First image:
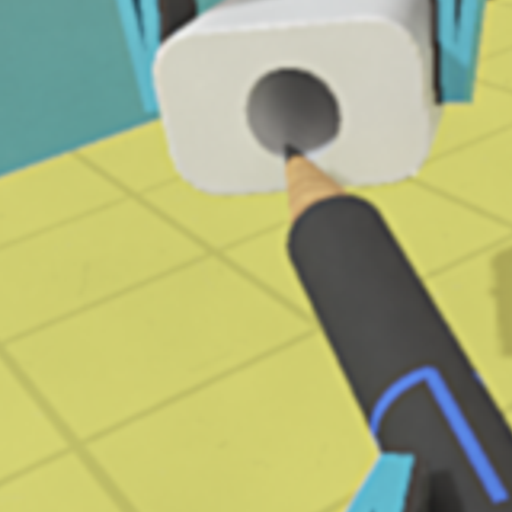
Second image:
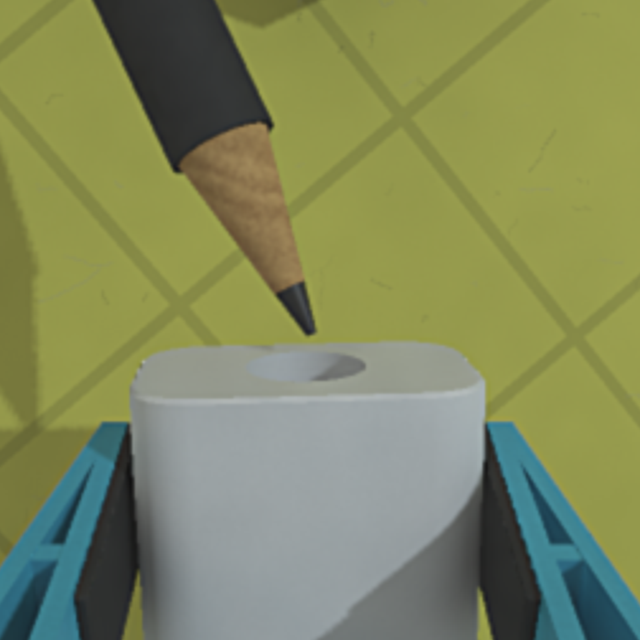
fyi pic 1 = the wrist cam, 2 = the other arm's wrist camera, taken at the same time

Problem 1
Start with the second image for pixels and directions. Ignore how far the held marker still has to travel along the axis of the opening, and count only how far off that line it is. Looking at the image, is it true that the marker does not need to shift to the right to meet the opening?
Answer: Yes
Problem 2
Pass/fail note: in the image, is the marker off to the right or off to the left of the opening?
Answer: Off to the right
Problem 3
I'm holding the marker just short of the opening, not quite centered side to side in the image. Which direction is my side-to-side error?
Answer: Rightward.
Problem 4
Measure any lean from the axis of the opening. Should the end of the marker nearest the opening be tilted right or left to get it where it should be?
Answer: left
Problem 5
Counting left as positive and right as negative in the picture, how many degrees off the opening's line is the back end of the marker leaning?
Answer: 25°
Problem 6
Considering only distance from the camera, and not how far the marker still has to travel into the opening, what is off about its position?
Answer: It is too far from the camera
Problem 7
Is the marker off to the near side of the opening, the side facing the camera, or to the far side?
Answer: far
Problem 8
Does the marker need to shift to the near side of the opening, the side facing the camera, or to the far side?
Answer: near
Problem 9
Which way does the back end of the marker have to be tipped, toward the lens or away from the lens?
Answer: Toward the lens
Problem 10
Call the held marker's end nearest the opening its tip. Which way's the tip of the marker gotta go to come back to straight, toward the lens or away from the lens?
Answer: Away
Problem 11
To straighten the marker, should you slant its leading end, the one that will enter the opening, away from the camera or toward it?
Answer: away
